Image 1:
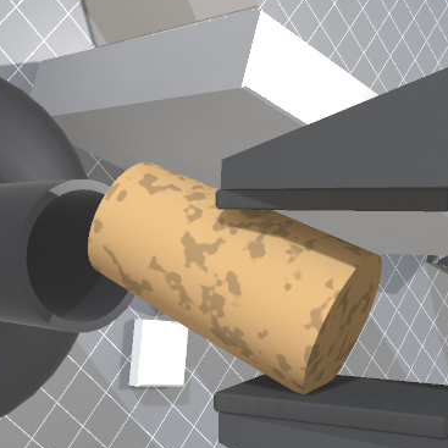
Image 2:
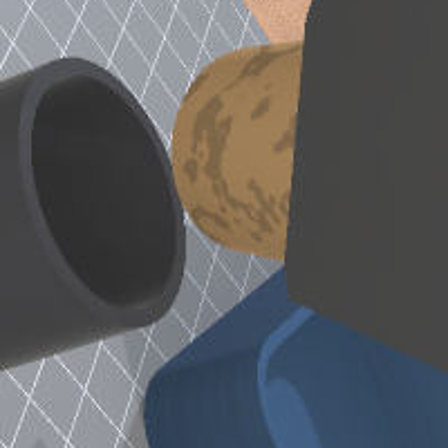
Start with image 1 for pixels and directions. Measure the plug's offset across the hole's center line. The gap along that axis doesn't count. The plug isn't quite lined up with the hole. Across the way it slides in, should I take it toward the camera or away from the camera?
away

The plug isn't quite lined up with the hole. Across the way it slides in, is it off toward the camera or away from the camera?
toward

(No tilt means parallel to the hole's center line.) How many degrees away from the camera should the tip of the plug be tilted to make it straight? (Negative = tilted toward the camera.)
22°

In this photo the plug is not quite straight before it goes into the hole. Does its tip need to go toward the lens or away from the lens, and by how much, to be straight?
Away from the lens, 22°

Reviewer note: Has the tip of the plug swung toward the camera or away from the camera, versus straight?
The tip has swung 22° toward the camera.

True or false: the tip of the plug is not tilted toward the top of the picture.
False

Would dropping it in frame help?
Yes

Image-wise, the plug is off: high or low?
High
